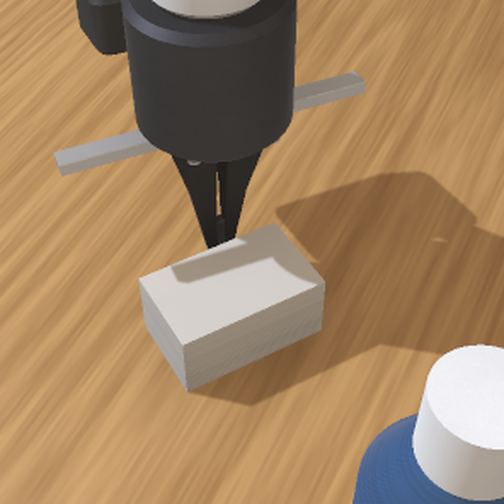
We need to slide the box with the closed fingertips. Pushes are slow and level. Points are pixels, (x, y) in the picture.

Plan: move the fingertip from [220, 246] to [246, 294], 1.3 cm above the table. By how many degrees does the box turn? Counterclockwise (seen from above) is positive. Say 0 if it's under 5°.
-13

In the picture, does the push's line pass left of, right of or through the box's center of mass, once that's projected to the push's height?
Right of it

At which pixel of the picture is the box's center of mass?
[232, 305]

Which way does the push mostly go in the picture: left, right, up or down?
down
